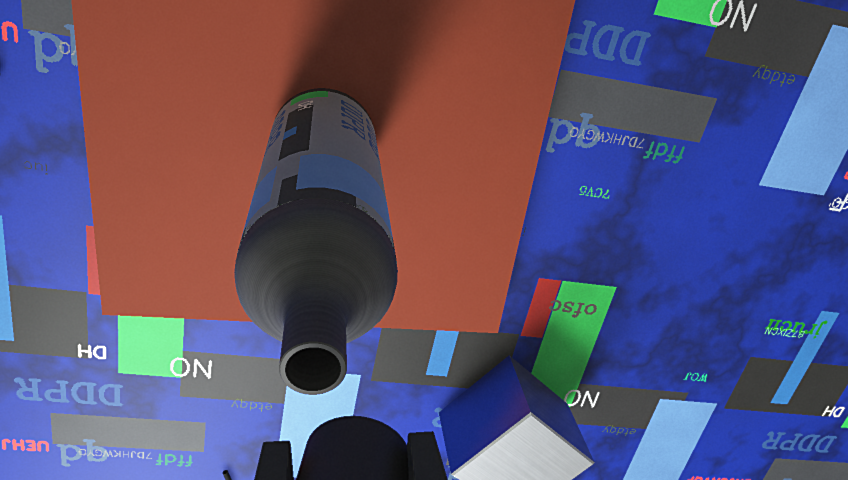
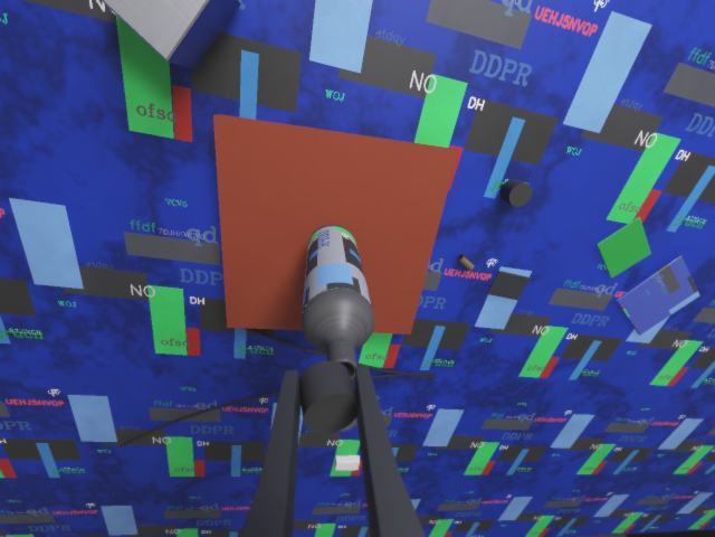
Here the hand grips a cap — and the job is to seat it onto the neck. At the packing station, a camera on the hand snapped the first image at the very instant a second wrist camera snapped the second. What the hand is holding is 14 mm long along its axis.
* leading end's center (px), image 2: [323, 379]
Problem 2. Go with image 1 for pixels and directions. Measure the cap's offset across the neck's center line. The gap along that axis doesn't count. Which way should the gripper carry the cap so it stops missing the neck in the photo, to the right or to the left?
It should carry it to the left.
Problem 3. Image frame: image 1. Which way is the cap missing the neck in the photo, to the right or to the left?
It's missing it to the right.
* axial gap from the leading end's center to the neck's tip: 11.4 mm
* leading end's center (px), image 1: [358, 454]
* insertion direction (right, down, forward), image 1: [-0.12, -0.46, 0.88]
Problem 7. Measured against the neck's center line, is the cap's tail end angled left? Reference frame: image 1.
yes
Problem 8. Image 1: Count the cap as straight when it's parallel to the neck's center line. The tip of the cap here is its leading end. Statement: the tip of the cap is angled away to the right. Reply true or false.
true
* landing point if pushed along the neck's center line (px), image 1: [356, 405]
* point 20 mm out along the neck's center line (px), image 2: [346, 417]
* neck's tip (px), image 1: [313, 369]
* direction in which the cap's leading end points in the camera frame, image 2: [-0.29, -0.46, 0.84]
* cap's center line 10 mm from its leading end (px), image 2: [329, 404]
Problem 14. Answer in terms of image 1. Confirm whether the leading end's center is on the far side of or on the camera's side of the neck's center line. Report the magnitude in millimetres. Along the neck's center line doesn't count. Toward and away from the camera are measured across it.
far side, 8.2 mm
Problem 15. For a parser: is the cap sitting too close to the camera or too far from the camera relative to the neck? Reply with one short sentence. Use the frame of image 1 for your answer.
It is too far from the camera.
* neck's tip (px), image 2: [342, 371]
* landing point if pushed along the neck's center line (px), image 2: [323, 355]
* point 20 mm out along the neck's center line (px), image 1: [309, 460]
